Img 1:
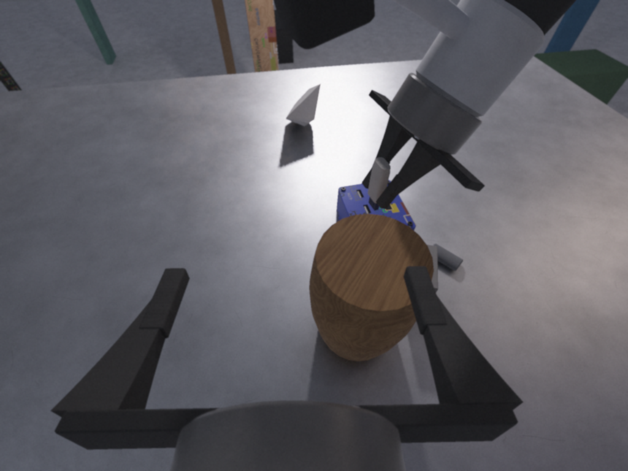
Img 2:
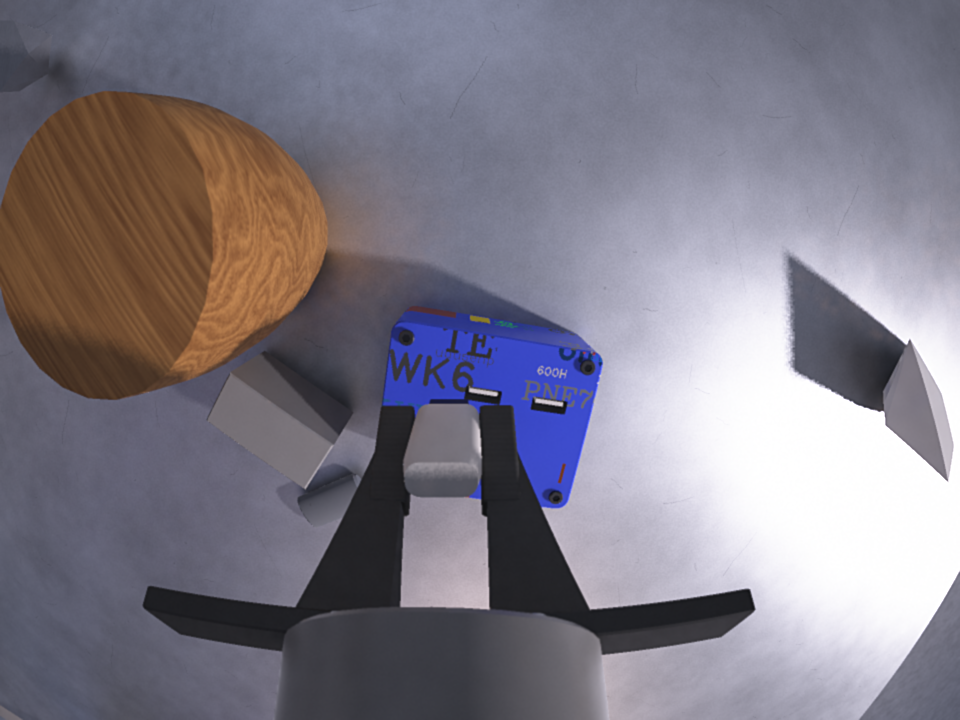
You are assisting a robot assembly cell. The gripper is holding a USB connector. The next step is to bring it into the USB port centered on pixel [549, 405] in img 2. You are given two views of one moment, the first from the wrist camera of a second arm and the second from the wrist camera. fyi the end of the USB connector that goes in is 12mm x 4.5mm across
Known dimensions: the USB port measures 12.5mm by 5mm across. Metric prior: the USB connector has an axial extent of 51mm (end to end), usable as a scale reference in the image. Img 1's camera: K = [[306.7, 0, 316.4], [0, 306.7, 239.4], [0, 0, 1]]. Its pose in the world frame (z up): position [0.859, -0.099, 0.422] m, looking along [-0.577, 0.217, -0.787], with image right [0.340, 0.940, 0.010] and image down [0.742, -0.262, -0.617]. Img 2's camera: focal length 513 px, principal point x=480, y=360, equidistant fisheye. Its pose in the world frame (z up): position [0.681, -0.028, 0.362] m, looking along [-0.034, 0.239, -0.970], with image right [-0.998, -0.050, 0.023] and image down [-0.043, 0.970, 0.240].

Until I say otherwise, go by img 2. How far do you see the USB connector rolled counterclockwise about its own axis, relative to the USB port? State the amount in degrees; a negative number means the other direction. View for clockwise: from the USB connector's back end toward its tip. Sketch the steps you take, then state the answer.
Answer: Across its tip, its midline runs from x=430, y=405 to x=468, y=405
Matched to the USB port, that would run from x=430, y=402 to x=468, y=408
So it's rolled about 10° counterclockwise
=> 10

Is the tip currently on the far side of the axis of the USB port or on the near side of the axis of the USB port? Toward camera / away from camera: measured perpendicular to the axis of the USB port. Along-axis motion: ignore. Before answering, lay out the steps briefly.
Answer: Img 2: tip at x=449, y=405, USB port at x=549, y=405
Img 1: tip at x=373, y=206, USB port at x=360, y=193
Let g be the gap along the axis, d the offset away from img 2's camera, and s the offset to the right in img 2
s ≈ -31.9 mm
In img 2 it looks -12.8 mm out along the axis: 0.36 g + 0.9 d + 0.23 s = -12.8
In img 1 it looks -9.9 mm out along the axis: 0.73 g + 0.48 d + 0.48 s = -9.9
Solving: g = 15.5 mm, d = -12.3 mm
=> near side
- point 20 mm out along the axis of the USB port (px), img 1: x=362, y=179
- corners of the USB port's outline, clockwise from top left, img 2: x=533, y=396, x=568, y=401, x=564, y=414, x=530, y=409
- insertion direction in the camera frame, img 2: [-0.02, -0.24, 0.97]
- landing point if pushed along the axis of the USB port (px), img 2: x=450, y=391
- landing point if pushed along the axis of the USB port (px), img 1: x=371, y=216
